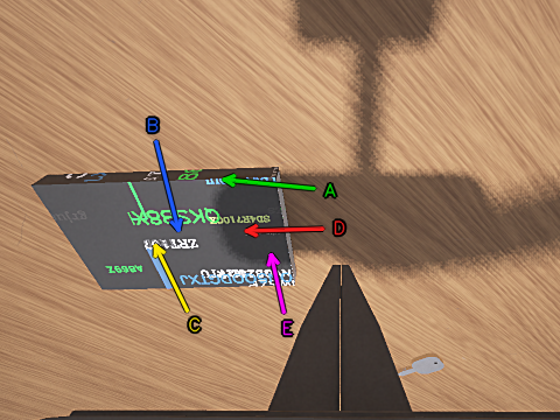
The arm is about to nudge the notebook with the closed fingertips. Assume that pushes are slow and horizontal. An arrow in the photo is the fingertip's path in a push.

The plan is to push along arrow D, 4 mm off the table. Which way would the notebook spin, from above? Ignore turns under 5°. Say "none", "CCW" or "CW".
none
